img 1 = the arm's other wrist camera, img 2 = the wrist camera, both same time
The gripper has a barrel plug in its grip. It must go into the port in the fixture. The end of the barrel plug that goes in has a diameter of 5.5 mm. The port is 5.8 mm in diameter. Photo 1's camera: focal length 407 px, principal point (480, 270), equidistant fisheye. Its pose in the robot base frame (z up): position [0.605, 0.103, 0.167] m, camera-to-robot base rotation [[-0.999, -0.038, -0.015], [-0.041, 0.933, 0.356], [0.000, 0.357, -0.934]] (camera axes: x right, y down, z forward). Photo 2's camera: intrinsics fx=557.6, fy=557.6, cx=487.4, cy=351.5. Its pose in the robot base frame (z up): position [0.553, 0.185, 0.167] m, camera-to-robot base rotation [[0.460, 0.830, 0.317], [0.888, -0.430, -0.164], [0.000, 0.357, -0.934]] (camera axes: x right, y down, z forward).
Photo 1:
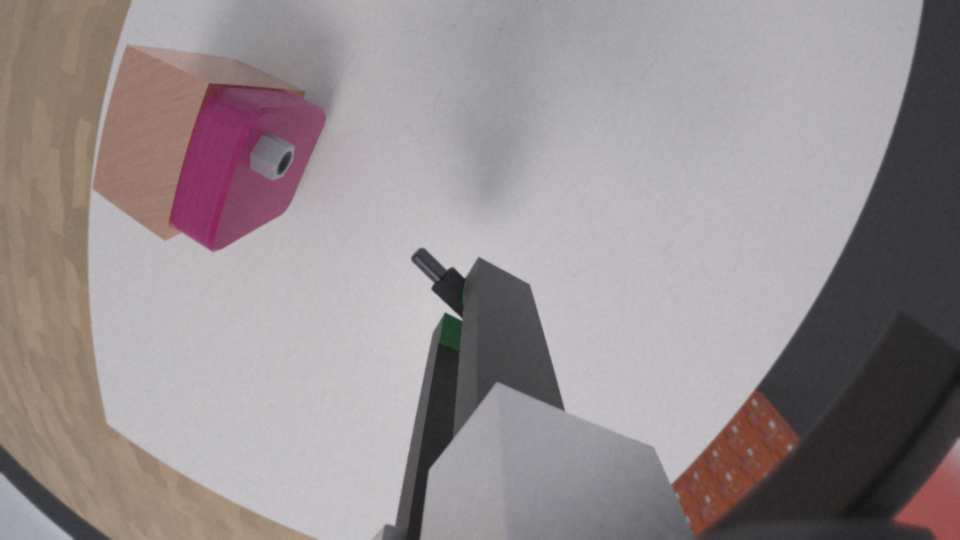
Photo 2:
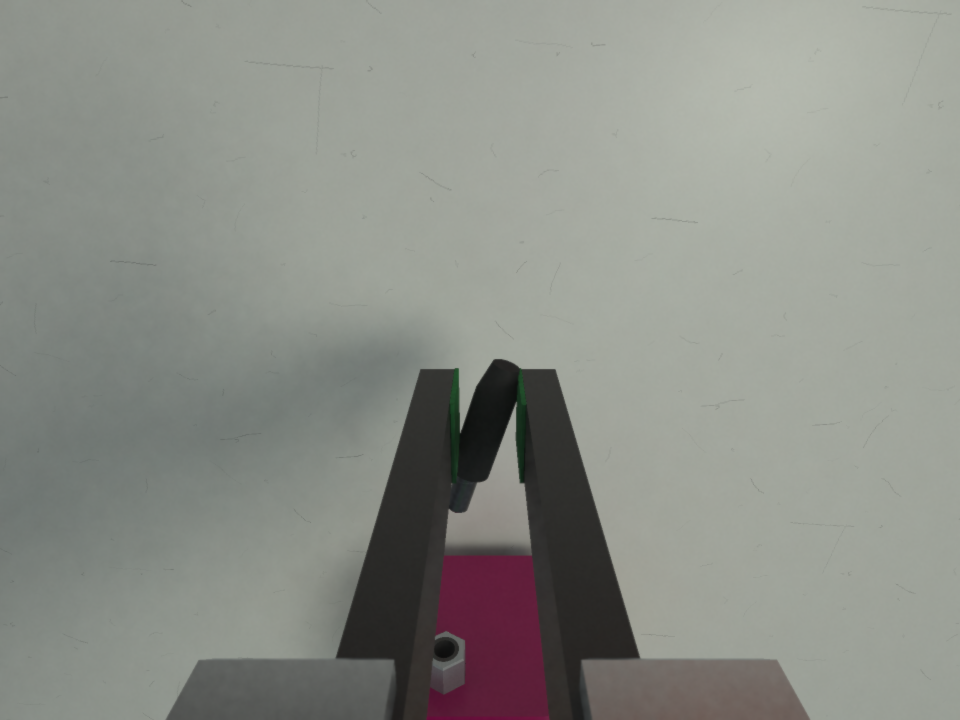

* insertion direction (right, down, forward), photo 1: [-0.87, -0.46, -0.18]
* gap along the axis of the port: 47.9 mm
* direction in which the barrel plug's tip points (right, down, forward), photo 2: [-0.30, 0.89, 0.34]
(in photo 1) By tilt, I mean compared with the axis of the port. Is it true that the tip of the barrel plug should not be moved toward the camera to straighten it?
Yes
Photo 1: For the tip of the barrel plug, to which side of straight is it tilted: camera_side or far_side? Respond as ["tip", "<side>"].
["tip", "camera_side"]
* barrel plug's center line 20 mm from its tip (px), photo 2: (481, 436)
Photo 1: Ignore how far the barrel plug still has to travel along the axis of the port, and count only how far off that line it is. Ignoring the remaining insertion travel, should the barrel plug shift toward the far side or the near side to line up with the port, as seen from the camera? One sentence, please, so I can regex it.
It should shift toward the far side.
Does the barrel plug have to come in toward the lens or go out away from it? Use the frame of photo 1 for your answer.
out
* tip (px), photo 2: (455, 507)
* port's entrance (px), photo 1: (284, 163)
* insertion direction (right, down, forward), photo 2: [0.00, 0.93, 0.36]
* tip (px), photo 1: (415, 252)
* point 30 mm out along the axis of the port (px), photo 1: (369, 208)
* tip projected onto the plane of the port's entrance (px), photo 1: (275, 177)
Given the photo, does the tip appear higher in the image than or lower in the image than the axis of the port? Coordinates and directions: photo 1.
lower
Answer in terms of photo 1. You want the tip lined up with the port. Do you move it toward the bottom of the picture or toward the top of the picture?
up
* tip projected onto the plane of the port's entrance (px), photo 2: (459, 657)
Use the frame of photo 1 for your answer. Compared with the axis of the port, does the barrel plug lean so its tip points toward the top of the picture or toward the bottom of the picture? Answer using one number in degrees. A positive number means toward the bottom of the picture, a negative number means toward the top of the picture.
-17
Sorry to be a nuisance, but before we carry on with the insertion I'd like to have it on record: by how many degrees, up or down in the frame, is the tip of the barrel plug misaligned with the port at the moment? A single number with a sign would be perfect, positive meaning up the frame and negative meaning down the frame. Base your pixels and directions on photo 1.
+17°
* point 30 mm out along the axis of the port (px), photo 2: (441, 560)
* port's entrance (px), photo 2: (444, 649)
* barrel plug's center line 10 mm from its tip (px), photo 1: (439, 275)
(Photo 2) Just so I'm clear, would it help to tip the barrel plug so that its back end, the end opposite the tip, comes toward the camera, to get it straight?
No
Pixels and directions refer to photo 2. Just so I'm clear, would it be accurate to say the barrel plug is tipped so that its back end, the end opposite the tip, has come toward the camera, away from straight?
Yes
